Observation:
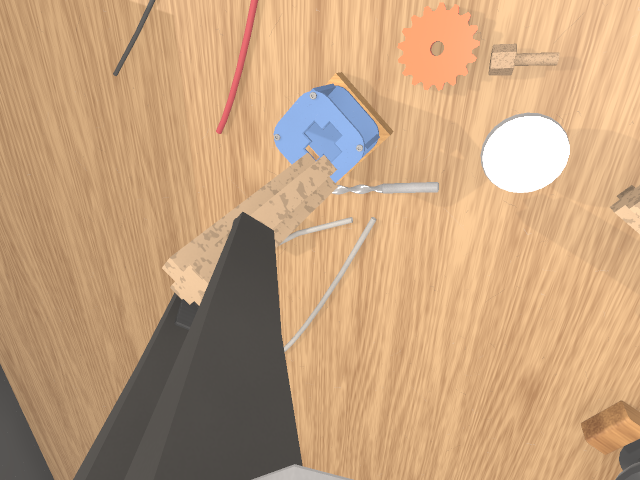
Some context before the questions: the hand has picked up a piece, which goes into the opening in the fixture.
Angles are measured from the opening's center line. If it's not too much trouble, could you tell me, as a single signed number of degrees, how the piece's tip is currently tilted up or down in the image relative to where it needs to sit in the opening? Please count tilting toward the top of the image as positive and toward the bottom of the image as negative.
+10°
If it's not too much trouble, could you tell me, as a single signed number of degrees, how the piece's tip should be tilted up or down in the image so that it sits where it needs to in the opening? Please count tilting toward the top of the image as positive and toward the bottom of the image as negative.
-10°
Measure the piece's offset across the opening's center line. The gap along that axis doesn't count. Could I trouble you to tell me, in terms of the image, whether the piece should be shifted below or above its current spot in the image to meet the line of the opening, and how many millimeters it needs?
Above, 8 mm
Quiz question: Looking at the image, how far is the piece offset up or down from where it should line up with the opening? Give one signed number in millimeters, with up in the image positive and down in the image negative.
-8 mm
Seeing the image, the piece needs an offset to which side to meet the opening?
The left
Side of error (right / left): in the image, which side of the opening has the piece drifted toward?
Right
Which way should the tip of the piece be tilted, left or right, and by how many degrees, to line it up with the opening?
Left, 10 degrees
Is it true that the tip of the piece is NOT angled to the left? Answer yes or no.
yes
